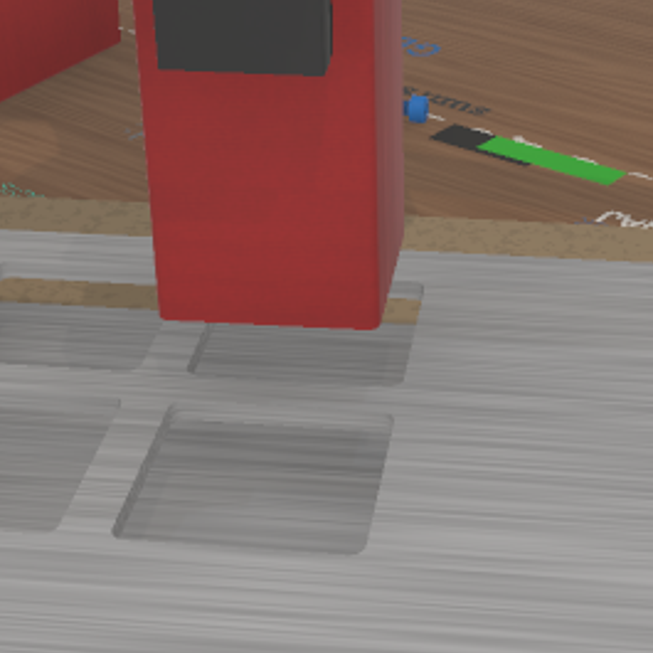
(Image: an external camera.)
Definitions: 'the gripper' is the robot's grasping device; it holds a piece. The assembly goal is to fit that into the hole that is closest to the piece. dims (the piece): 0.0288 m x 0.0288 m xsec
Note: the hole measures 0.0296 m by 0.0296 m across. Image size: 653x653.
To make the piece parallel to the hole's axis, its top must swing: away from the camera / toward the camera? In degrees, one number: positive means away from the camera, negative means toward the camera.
0
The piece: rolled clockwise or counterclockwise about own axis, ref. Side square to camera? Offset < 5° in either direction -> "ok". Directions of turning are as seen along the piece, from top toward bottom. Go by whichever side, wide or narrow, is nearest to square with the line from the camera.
clockwise
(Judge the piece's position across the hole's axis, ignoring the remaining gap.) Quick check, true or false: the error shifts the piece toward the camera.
True
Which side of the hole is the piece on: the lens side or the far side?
the lens side
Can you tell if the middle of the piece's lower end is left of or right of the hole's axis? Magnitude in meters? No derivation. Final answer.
left, 0.0030 m
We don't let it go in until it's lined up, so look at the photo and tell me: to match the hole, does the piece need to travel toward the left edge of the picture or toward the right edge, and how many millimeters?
Toward the right edge, 3.0 mm
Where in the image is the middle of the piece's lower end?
(287, 272)
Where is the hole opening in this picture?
(311, 325)
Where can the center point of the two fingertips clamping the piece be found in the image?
(275, 13)
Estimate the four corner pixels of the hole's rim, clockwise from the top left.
(230, 271), (425, 282), (402, 387), (183, 374)
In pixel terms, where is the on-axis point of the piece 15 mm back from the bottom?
(282, 171)
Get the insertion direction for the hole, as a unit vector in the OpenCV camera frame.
[-0.01, 0.91, 0.42]
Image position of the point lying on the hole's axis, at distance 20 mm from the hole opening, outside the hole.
(307, 198)
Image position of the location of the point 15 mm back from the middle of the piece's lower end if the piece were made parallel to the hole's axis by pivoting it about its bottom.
(283, 171)
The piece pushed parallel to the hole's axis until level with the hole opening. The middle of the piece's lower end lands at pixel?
(290, 345)
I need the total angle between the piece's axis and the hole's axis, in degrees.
1°
